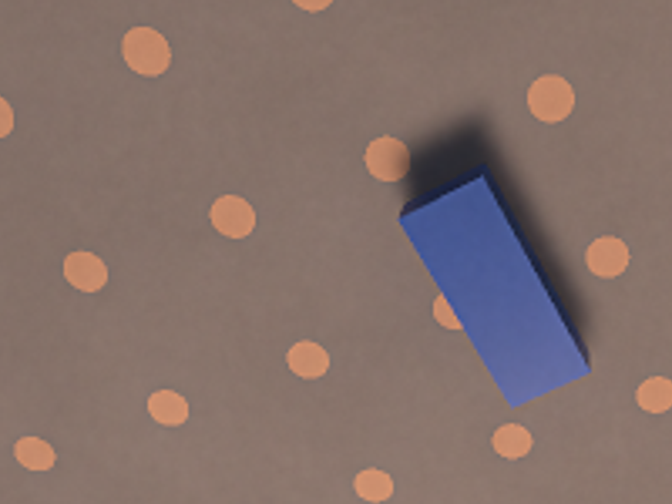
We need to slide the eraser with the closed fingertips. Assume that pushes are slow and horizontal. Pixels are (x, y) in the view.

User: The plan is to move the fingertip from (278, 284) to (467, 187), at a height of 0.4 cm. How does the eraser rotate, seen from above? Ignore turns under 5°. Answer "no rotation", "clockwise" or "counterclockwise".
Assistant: clockwise
